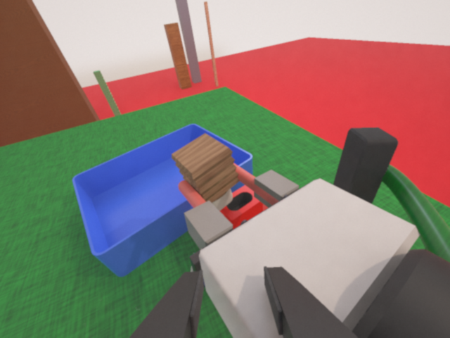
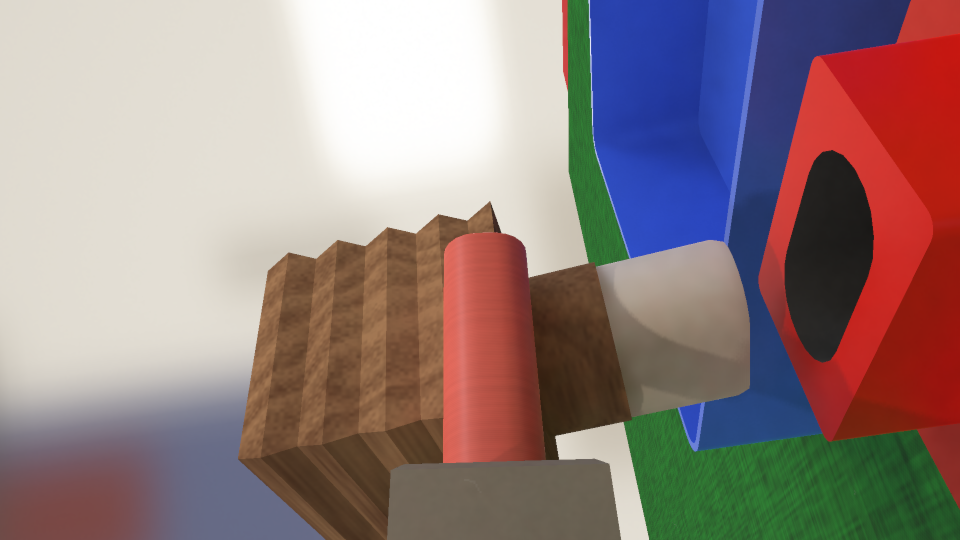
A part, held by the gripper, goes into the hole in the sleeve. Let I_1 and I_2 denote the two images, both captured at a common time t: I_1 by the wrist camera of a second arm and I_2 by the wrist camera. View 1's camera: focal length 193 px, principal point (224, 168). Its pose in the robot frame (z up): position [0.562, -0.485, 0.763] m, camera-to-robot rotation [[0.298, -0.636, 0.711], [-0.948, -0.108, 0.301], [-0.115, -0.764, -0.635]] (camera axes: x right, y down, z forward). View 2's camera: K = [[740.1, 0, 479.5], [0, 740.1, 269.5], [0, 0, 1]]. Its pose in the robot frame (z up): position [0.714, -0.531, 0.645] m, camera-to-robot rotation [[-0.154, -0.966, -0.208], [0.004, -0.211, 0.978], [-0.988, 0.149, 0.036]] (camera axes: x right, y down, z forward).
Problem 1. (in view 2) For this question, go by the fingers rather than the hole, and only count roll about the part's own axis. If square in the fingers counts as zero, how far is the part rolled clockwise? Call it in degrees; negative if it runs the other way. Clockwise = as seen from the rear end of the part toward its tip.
-2
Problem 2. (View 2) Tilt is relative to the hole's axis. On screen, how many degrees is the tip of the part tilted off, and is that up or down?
4°, up
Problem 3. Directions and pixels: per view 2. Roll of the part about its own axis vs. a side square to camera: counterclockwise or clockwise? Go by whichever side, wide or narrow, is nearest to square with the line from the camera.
counterclockwise
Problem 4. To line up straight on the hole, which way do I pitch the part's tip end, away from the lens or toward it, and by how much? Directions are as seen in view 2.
Away from the lens, 7°
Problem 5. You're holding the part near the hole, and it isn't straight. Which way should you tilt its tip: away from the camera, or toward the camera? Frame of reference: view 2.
away
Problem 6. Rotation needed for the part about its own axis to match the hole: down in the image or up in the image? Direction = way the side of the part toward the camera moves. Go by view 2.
down
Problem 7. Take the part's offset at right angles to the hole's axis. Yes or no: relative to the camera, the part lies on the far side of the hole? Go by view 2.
Yes
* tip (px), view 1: (220, 202)
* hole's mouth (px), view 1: (239, 200)
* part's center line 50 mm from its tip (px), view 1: (206, 167)
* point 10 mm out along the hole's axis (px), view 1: (239, 194)
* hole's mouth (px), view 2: (822, 262)
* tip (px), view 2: (734, 318)
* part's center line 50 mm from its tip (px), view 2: (413, 389)
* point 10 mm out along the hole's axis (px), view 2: (740, 274)
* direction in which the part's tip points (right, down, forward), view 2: [0.96, -0.23, -0.14]
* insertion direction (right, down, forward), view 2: [0.99, -0.15, -0.04]
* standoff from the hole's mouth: 6.1 mm
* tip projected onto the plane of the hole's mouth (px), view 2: (775, 312)
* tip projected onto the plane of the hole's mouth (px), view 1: (221, 206)
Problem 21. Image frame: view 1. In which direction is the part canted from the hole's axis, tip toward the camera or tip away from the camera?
away
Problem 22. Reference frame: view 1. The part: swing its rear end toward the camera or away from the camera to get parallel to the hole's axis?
away
